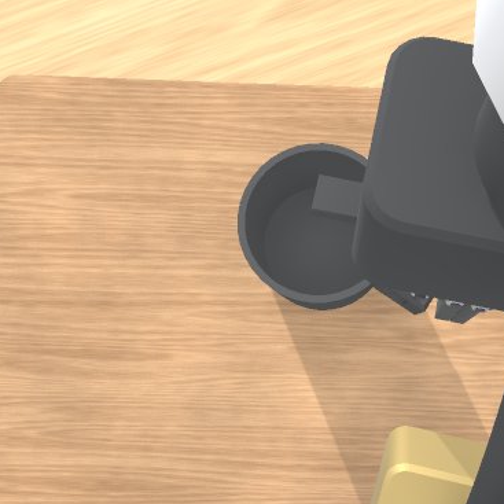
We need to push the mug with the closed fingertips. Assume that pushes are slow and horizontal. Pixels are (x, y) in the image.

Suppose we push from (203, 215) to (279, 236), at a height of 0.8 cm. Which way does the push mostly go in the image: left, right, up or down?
right

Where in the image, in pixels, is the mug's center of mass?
(330, 242)

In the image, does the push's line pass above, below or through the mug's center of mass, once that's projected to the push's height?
Through it

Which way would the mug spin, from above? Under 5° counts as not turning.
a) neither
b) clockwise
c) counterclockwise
a
